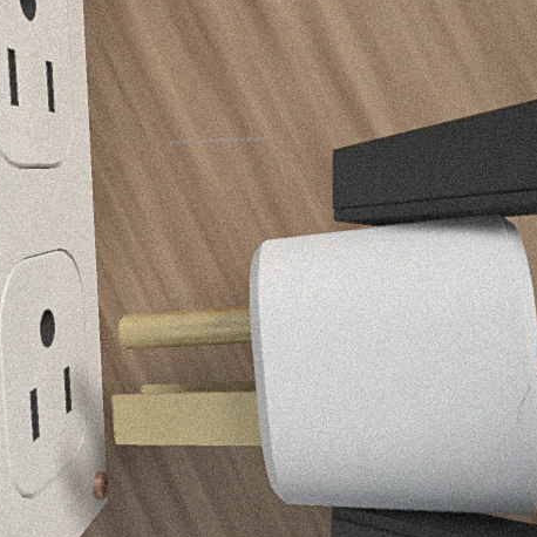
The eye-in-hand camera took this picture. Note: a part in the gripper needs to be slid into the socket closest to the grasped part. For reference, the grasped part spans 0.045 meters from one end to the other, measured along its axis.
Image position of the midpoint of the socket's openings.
(50, 367)
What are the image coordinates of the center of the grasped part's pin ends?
(126, 375)
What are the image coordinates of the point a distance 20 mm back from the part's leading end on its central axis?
(280, 369)
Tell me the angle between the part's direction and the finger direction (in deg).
24.8
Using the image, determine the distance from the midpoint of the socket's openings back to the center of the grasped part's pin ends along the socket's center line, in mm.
11.6
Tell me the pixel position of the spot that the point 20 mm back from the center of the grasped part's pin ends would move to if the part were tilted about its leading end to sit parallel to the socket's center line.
(281, 383)
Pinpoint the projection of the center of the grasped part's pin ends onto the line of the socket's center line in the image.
(127, 371)
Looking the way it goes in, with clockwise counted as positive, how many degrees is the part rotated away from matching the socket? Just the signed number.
+9.2
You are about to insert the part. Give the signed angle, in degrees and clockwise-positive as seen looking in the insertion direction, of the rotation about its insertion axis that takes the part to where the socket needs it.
-9.2°
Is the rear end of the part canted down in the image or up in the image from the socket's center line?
Up
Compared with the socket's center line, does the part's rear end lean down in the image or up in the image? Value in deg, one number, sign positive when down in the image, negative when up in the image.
-5.0
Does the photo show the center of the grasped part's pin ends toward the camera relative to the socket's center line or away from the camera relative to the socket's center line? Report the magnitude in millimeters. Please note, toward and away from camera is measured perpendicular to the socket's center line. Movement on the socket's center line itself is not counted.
0.6 mm toward
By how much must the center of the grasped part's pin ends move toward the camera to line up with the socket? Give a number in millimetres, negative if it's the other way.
-0.6
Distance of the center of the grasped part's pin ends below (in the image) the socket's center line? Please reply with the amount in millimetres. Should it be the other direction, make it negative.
+0.5
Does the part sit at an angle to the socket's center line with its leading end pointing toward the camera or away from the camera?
Away
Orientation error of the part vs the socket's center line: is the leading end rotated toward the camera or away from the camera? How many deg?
1.9° away
